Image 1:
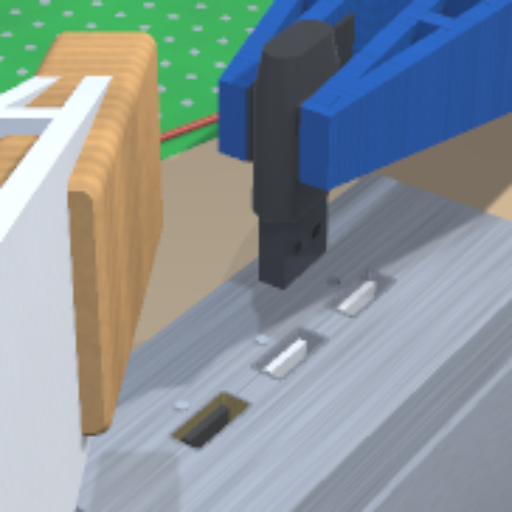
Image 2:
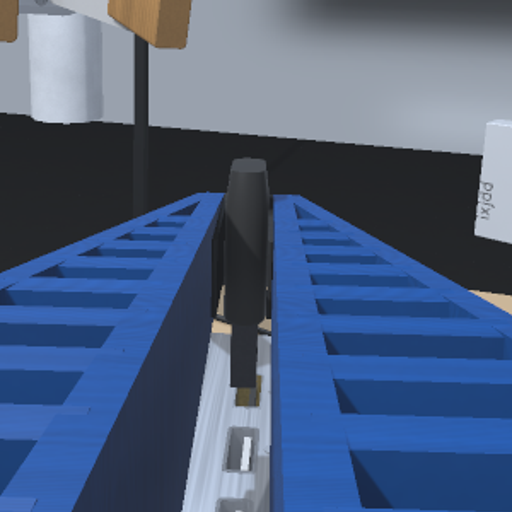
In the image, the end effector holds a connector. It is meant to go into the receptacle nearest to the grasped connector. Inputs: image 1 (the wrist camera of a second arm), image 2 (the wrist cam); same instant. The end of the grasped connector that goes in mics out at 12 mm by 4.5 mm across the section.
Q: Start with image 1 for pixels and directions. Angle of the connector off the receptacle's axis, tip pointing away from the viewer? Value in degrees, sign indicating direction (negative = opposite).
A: 2
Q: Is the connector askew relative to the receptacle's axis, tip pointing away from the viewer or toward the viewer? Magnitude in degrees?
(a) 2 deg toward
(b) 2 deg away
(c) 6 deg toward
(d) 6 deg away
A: b
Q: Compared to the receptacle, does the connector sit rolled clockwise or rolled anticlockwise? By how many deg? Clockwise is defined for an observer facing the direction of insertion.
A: anticlockwise, 2 deg
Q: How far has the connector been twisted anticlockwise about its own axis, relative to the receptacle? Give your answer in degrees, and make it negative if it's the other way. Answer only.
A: 2
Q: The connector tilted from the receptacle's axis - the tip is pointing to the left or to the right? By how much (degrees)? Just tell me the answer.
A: 0 deg
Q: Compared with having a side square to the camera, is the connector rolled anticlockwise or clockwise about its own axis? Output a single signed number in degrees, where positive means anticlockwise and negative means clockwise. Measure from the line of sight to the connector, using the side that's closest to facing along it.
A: -32
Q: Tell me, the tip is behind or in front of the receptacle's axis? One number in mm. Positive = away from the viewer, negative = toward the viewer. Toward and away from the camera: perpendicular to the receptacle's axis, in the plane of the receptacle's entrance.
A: 0.0
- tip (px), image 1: [292, 266]
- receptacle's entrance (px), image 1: [290, 353]
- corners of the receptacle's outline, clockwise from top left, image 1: [254, 367], [300, 328], [325, 339], [280, 378]
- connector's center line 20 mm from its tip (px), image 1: [295, 150]
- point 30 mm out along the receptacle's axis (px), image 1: [295, 181]
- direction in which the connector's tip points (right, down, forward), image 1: [-0.03, 0.85, 0.53]
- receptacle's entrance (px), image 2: [241, 448]
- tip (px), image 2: [244, 371]
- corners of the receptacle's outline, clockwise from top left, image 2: [231, 428], [256, 429], [252, 471], [225, 469]
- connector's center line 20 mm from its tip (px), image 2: [246, 265]
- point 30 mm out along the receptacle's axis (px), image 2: [247, 297]
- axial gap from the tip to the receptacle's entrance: 15.6 mm
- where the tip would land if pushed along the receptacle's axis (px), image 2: [241, 448]
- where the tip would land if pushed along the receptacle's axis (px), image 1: [290, 353]
